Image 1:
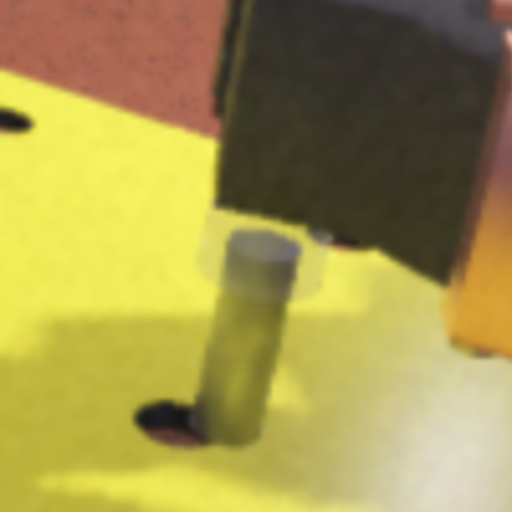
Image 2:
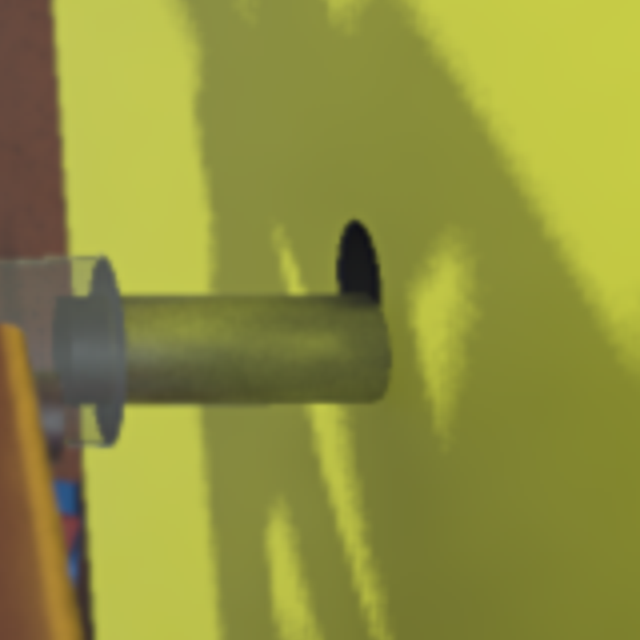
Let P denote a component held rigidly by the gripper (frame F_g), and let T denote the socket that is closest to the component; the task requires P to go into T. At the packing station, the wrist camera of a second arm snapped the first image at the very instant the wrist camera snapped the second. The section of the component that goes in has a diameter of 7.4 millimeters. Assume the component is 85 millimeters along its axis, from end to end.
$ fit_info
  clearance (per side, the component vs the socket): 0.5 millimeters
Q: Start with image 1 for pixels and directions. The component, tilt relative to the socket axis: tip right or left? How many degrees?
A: Right, 1°
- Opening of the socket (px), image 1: (177, 424)
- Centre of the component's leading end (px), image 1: (225, 429)
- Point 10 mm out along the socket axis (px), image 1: (195, 340)
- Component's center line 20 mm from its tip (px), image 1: (262, 255)
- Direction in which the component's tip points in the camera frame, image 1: [-0.10, 0.89, 0.45]
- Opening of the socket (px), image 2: (358, 284)
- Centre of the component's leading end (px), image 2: (371, 348)
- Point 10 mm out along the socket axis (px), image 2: (216, 287)
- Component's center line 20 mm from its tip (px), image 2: (80, 350)
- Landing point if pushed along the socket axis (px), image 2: (375, 348)
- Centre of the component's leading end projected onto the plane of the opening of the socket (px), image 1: (224, 431)

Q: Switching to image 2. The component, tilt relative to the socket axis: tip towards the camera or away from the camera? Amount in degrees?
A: Away, 1°

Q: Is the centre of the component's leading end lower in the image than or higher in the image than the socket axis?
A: Lower

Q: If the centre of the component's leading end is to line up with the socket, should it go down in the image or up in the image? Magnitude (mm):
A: Up, 4.4 mm
